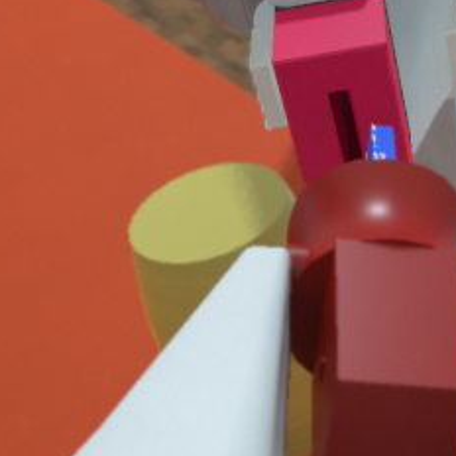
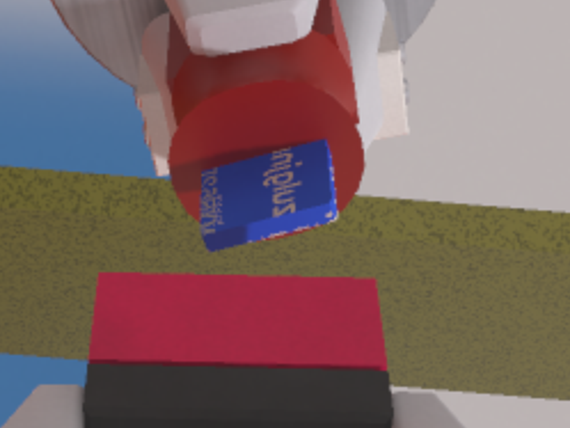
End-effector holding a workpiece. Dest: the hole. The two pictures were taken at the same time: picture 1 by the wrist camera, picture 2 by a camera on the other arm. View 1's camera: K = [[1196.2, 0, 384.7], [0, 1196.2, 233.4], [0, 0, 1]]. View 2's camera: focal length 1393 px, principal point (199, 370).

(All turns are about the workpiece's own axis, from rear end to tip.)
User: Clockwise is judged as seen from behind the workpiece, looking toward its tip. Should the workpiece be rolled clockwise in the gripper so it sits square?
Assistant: No
